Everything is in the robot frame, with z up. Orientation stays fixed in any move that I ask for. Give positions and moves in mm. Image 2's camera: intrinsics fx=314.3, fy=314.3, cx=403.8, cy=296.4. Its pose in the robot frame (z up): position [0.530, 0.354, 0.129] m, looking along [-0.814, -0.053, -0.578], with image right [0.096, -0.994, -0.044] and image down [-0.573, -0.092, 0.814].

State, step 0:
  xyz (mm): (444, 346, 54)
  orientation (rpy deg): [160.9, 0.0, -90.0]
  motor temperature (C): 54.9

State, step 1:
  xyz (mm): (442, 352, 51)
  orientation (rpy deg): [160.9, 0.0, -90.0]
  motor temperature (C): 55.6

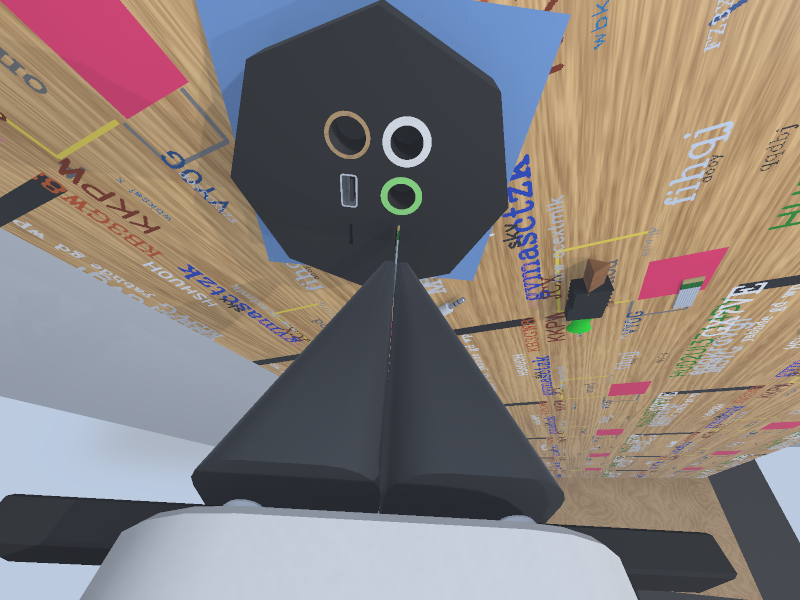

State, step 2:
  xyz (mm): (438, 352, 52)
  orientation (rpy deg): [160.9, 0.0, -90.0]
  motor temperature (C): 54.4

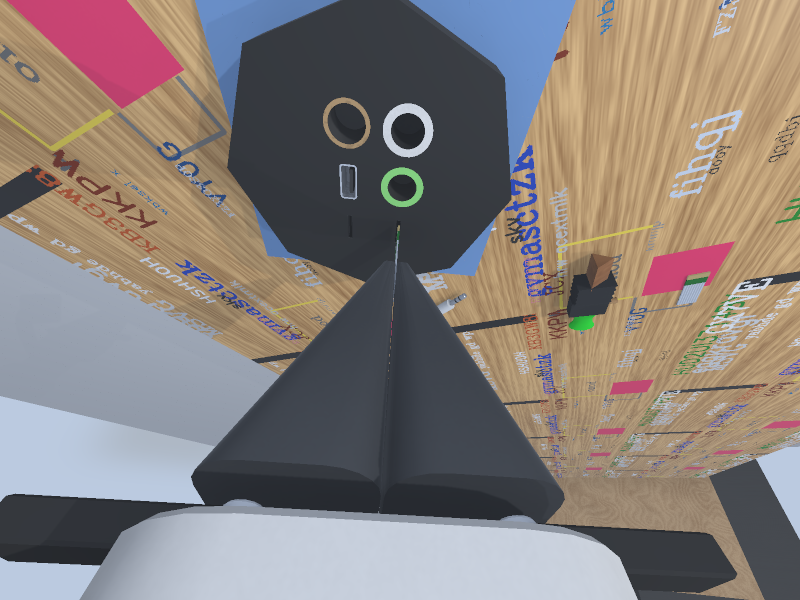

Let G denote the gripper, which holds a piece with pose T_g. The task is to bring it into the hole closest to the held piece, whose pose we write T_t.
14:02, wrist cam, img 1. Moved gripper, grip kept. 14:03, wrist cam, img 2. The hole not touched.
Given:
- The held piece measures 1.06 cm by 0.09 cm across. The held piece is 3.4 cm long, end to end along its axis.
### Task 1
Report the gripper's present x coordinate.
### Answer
438 mm
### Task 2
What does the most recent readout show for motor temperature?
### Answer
54.4 C
